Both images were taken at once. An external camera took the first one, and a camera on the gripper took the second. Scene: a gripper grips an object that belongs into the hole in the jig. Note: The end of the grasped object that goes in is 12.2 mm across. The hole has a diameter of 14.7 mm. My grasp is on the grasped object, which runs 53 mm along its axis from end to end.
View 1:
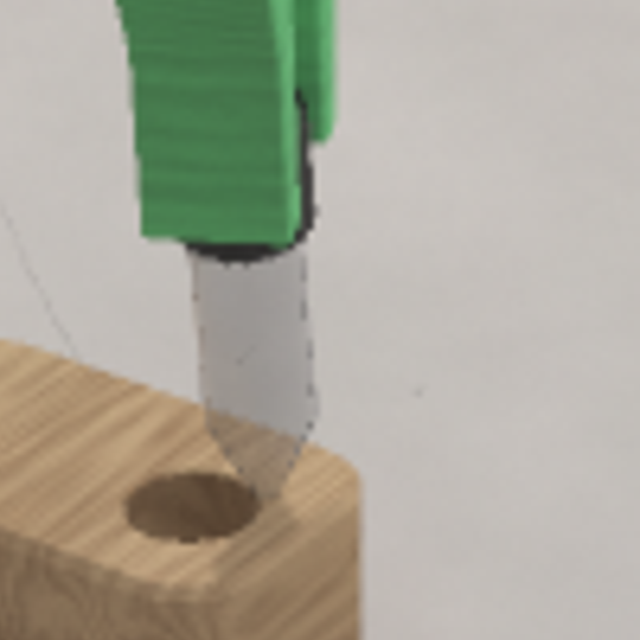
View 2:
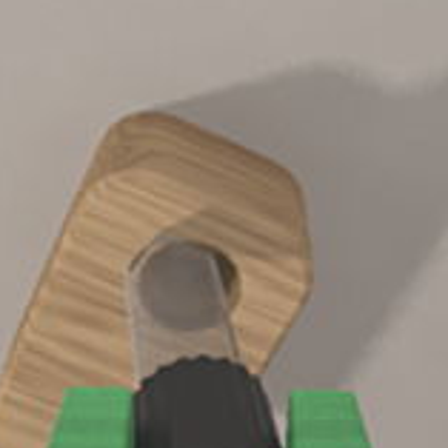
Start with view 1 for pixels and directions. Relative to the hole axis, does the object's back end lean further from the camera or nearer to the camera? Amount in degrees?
Nearer, 9°
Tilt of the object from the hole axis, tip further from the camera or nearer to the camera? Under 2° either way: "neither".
Further
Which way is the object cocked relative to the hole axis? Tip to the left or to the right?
Right
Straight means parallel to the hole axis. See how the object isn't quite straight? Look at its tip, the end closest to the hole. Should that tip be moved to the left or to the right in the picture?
Left
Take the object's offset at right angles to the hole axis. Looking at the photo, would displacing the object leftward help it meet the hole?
Yes
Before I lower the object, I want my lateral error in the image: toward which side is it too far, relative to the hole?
The right.
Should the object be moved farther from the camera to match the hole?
No
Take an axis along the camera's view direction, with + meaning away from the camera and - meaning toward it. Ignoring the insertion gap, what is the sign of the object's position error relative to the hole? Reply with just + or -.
+
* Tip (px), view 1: (267,490)
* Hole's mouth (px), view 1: (191,505)
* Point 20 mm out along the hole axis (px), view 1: (190,348)
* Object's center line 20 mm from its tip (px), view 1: (255,351)
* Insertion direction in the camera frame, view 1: [-0.08, 0.91, 0.41]
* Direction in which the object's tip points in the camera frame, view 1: [-0.03, 0.83, 0.55]
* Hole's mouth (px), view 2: (190,288)
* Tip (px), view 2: (164,240)
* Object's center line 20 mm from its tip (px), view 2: (179,319)
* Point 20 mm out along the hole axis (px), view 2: (182,367)
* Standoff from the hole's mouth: 0.4 mm
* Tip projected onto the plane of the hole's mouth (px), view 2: (164,239)
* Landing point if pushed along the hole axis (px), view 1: (267,494)
